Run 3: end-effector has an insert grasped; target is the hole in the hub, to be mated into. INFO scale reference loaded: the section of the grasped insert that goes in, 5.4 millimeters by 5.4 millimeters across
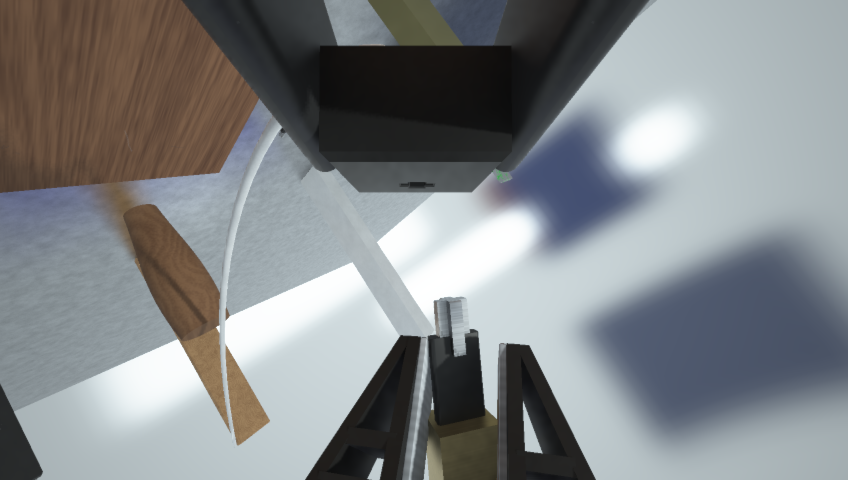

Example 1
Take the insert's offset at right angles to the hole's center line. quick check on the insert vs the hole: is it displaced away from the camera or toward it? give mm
toward the camera, 5.9 mm
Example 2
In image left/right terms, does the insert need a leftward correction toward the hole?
Yes
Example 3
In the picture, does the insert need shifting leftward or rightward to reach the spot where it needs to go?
It needs shifting leftward.
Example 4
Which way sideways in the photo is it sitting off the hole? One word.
right
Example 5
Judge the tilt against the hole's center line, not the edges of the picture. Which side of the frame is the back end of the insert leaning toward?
Right
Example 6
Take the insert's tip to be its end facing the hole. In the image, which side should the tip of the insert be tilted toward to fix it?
Right
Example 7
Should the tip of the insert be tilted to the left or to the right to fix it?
The tip should be tilted to the right.
